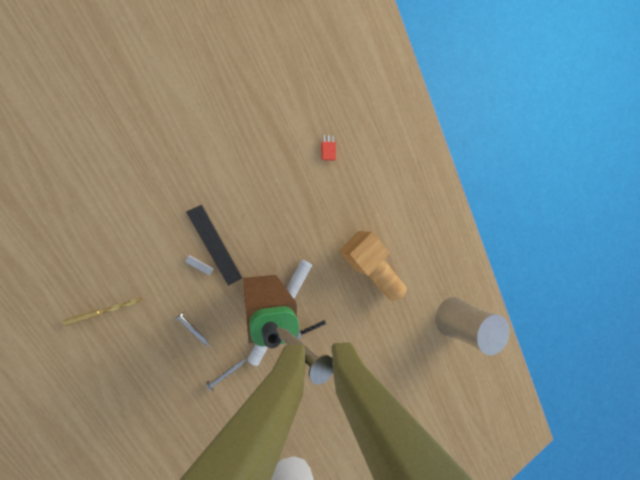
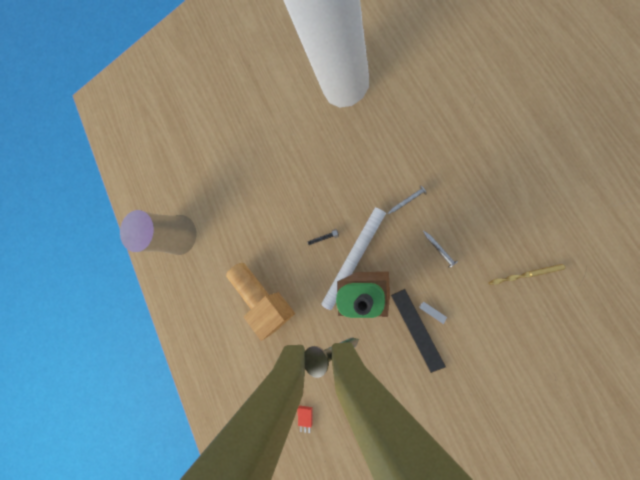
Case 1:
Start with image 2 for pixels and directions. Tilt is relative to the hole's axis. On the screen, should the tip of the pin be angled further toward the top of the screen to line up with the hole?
Yes
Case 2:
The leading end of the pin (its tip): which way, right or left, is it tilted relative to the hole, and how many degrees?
Right, 16.2°
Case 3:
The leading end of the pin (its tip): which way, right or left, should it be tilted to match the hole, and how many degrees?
Left, 16.2°
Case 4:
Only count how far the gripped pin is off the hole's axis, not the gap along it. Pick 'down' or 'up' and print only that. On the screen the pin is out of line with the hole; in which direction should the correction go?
up
